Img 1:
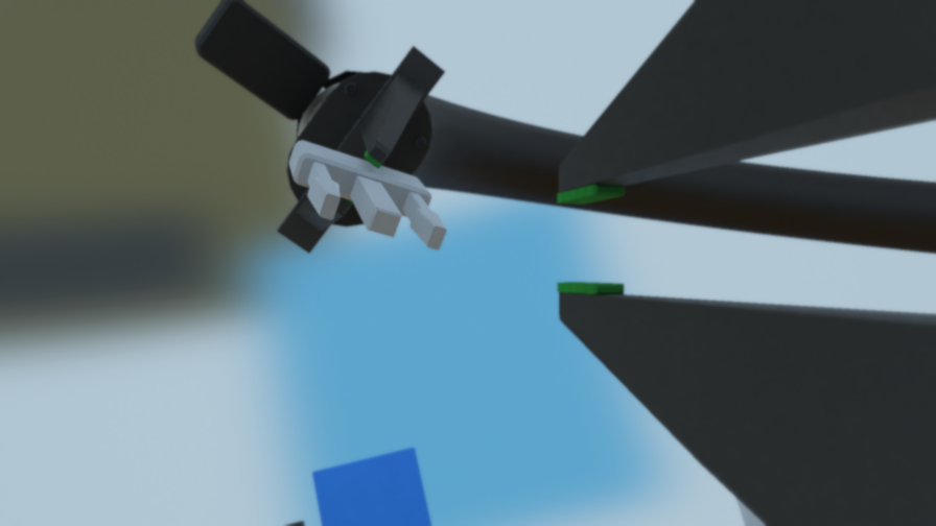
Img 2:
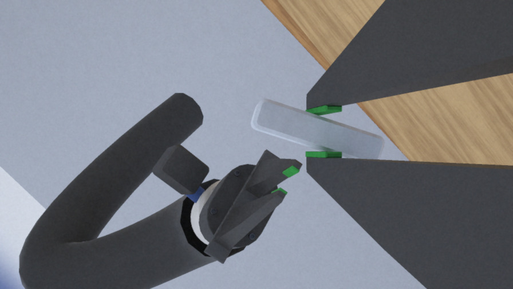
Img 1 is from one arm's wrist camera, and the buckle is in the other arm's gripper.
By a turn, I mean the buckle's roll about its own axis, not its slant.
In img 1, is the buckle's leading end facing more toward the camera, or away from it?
toward

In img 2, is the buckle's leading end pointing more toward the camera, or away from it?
away

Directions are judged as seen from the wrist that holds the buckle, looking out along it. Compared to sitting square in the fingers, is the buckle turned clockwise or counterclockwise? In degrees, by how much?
clockwise, 18 degrees

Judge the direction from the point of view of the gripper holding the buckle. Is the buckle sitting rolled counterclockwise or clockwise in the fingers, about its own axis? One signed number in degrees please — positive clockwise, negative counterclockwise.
+18
